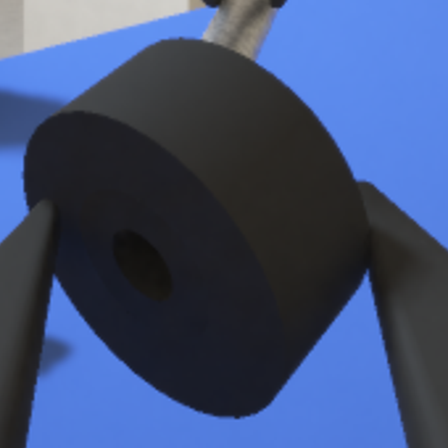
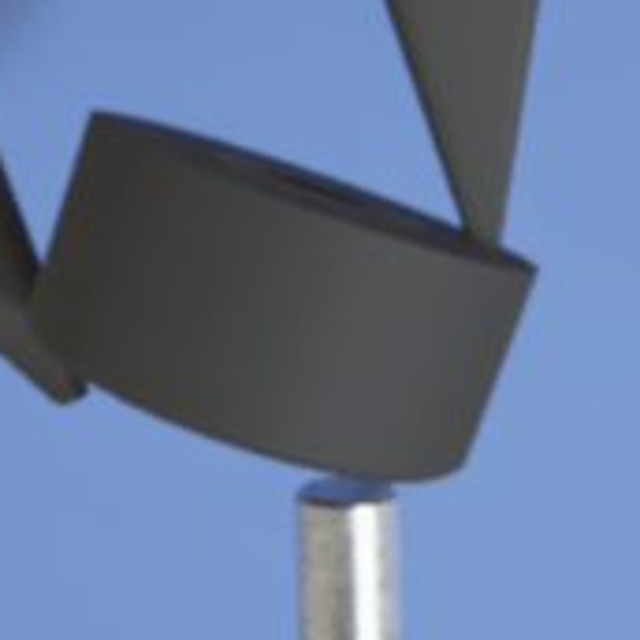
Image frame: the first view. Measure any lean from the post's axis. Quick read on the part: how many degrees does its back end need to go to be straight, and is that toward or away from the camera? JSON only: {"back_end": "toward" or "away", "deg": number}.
{"back_end": "toward", "deg": 9}

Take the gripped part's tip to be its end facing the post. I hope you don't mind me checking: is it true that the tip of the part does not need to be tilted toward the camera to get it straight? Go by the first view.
Yes

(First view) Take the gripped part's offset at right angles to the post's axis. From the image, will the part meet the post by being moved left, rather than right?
Yes

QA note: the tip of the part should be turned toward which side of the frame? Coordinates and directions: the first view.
Left
